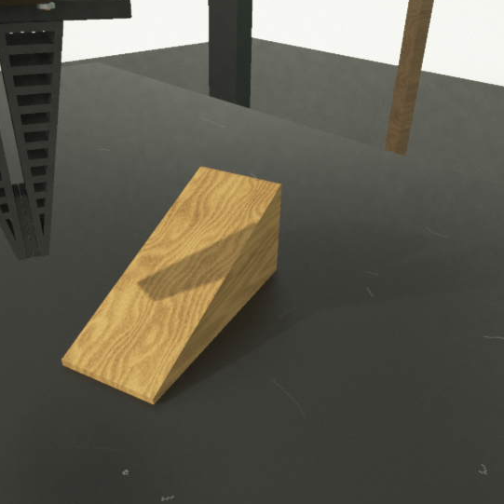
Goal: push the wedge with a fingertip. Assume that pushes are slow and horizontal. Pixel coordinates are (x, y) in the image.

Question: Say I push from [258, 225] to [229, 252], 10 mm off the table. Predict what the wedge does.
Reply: It slides along with almost no turn.
